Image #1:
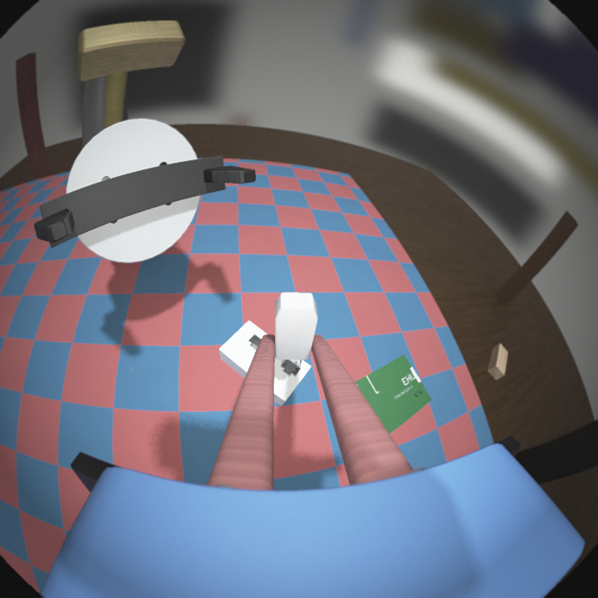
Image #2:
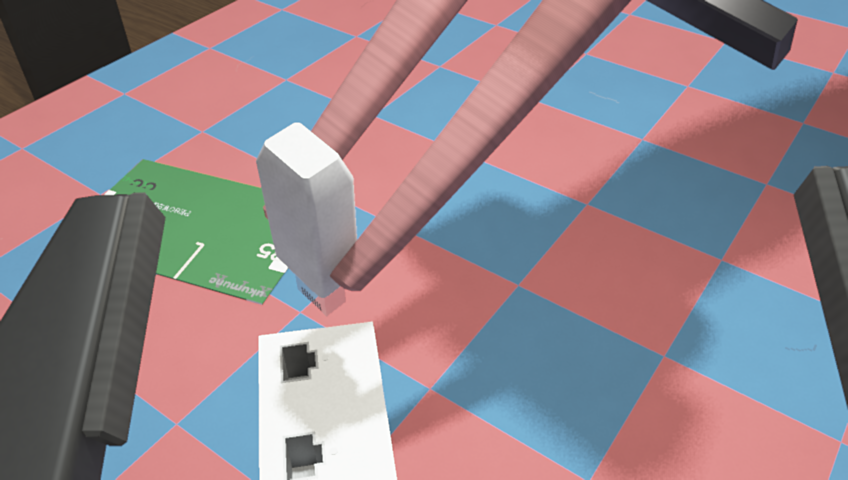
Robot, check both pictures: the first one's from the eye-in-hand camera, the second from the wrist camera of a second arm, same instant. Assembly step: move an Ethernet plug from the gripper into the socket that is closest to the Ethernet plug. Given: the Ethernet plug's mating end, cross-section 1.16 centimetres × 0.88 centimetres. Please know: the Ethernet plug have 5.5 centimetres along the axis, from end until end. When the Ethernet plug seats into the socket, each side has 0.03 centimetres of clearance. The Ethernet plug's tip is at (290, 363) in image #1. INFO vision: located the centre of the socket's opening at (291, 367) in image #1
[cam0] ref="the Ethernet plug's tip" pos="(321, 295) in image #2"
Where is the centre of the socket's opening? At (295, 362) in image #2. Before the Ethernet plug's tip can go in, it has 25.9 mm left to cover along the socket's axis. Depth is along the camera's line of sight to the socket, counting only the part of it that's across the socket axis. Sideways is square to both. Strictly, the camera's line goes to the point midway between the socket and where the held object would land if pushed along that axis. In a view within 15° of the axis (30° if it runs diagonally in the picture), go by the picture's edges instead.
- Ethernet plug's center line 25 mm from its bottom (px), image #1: (293, 340)
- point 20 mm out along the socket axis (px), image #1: (297, 355)
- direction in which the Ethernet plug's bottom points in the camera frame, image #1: [-0.06, 0.70, 0.71]
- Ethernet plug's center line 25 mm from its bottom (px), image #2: (313, 238)
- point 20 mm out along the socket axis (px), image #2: (286, 315)
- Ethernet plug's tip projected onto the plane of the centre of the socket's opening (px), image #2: (330, 357)
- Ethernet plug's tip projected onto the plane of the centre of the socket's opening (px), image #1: (282, 377)
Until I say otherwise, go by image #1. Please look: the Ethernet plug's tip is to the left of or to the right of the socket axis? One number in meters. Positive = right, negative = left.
-0.0015
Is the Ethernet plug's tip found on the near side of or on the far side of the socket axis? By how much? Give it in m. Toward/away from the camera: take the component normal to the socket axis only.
near side, 0.0099 m
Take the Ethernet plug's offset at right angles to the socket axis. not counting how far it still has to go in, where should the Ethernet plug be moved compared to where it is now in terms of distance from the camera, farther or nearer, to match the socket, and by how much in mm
farther, 9.9 mm
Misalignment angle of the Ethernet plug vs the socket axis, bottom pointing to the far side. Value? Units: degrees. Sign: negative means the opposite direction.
-1
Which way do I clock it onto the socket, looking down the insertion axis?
Clockwise
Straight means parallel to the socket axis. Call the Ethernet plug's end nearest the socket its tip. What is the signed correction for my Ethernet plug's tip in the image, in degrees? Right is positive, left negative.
-11°
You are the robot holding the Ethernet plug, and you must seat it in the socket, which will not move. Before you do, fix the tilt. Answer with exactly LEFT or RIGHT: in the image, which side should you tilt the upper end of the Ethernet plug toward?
RIGHT
